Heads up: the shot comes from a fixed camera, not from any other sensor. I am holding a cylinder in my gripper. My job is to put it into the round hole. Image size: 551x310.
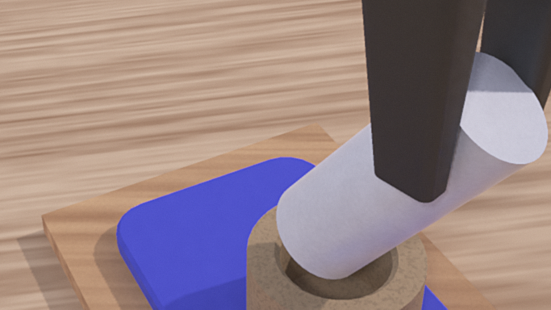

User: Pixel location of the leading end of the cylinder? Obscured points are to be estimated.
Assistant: [321, 229]
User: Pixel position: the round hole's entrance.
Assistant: [335, 253]
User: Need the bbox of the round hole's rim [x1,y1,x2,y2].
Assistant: [280, 214, 393, 296]
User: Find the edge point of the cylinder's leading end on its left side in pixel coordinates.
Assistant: [276, 211]
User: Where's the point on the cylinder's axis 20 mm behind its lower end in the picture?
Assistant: [382, 186]
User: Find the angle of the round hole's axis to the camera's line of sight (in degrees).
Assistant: 44
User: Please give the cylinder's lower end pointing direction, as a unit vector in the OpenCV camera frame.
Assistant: [-0.42, 0.51, 0.75]
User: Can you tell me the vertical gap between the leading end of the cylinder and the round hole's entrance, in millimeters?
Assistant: 8
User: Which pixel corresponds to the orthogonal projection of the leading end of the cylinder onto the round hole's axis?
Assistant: [338, 223]
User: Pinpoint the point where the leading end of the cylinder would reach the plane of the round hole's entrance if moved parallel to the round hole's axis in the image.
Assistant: [319, 259]
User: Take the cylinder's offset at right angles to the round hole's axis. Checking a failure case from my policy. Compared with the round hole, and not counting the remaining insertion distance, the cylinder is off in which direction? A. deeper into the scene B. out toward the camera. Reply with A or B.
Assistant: B
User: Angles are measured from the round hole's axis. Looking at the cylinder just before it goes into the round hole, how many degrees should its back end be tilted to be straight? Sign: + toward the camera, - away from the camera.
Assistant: -15°
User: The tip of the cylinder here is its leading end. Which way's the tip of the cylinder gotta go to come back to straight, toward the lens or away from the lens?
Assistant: Toward
